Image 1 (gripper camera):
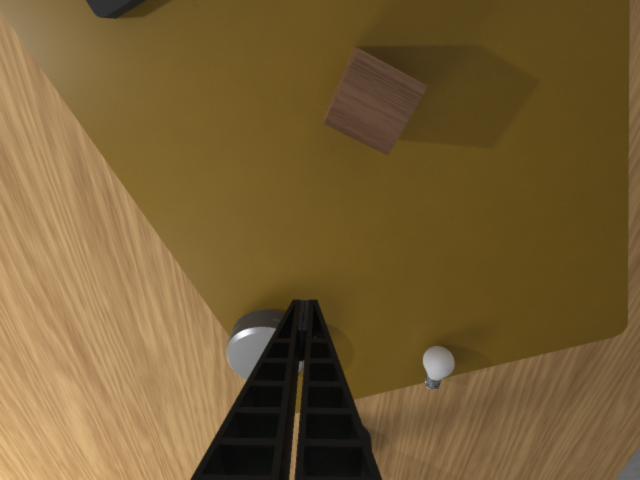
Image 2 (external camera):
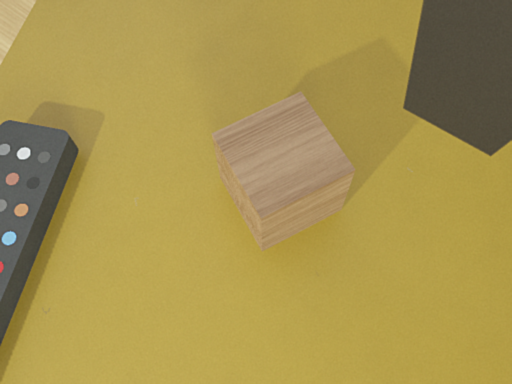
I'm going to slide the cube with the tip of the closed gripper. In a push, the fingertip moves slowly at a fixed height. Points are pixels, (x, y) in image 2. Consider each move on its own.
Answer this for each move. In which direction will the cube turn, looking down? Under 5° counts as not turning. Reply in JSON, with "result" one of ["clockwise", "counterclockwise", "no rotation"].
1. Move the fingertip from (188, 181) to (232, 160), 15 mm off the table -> {"result": "clockwise"}
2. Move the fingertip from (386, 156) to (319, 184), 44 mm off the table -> {"result": "clockwise"}
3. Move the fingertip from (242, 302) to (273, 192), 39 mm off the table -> {"result": "no rotation"}
